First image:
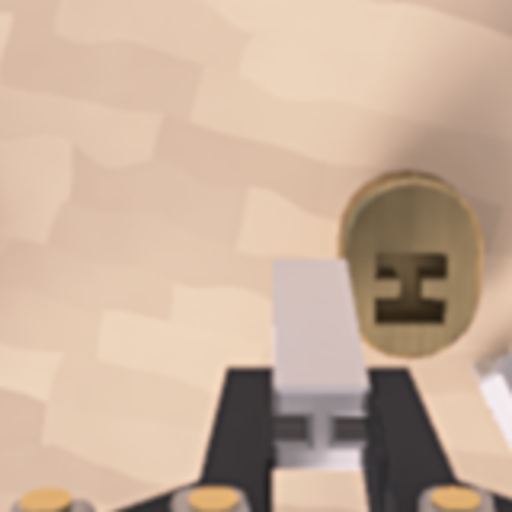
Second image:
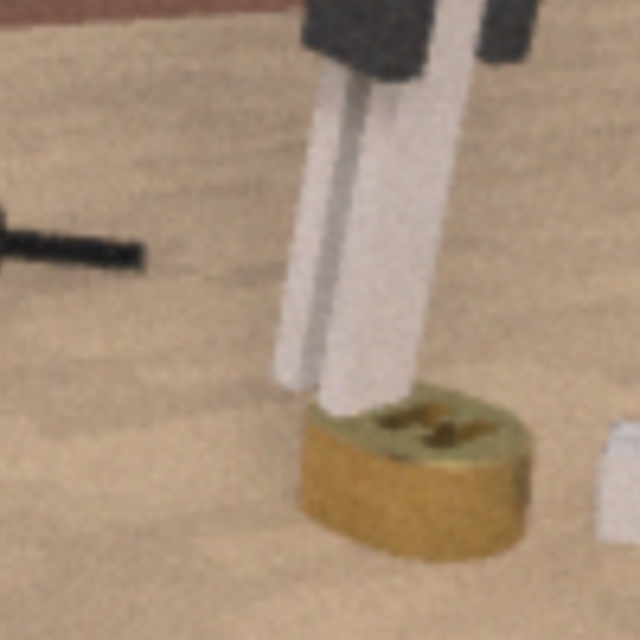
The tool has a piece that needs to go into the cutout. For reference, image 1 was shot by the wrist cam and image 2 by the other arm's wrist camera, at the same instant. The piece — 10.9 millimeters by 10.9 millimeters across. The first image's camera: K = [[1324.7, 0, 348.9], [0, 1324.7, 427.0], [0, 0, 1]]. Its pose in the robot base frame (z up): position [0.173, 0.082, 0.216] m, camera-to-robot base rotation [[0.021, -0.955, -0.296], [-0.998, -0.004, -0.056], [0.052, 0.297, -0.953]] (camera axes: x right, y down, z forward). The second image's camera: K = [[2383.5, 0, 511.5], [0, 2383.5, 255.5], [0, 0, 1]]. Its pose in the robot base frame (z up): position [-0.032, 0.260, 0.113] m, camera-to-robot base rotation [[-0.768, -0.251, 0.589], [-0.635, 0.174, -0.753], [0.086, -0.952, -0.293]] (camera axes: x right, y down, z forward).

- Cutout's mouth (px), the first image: (410, 289)
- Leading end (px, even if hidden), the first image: (308, 292)
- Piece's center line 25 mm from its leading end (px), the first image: (313, 352)
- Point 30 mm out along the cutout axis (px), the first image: (432, 332)
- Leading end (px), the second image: (339, 393)
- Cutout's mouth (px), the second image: (436, 425)
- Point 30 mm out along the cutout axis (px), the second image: (457, 176)
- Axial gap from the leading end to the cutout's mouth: 7.5 mm
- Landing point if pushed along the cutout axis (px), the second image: (334, 456)
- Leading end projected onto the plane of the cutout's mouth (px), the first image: (307, 282)
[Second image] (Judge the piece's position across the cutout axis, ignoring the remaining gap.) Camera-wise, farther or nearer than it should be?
Nearer
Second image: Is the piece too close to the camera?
Yes.
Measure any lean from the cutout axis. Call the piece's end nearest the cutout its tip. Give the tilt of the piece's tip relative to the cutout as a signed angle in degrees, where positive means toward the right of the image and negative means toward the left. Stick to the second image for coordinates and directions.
-5.6°
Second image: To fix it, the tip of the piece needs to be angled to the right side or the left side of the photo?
It needs to be angled to the right side.
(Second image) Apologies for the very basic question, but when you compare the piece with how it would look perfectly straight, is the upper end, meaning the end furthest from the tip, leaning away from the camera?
No
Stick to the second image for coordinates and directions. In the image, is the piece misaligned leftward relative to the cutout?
Yes
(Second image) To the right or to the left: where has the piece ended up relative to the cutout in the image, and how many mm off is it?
To the left, 11.3 mm
